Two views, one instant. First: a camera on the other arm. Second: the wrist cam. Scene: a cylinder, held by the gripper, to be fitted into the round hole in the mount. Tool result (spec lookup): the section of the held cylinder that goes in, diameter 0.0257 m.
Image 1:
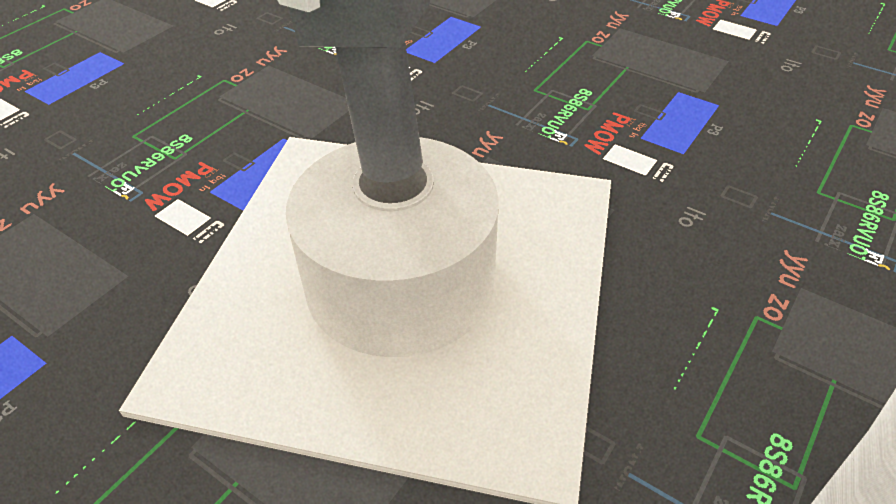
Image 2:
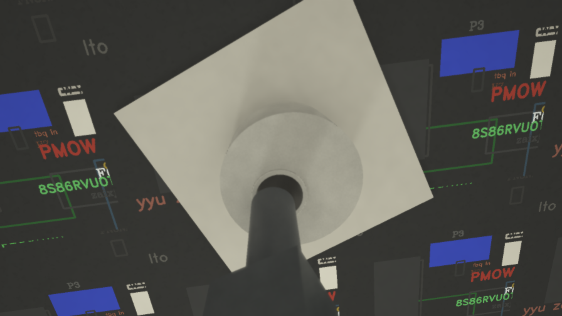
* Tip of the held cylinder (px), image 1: [392, 164]
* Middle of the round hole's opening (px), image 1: [393, 180]
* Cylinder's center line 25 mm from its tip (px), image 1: [382, 111]
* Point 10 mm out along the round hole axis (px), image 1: [391, 161]
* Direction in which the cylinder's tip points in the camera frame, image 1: [0.10, 0.76, 0.65]
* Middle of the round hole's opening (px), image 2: [279, 196]
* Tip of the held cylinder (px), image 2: [273, 205]
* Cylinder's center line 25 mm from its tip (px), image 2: [273, 234]
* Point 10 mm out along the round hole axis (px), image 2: [280, 204]
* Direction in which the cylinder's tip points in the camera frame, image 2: [-0.03, -0.43, 0.90]
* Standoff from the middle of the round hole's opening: 4 mm
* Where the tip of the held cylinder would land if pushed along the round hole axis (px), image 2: [272, 202]
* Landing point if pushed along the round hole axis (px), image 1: [392, 171]
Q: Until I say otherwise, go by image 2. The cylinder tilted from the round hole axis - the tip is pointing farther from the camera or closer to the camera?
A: Closer
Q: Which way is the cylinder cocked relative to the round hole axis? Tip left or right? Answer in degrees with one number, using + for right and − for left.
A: 1.7
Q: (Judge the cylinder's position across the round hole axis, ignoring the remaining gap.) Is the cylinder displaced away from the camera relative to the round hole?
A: Yes
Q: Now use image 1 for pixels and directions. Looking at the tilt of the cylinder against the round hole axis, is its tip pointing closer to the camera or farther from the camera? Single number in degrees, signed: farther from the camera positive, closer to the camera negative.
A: -6.5
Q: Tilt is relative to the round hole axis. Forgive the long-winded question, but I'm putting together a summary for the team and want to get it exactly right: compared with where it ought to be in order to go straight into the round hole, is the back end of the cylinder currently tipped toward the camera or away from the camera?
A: Away
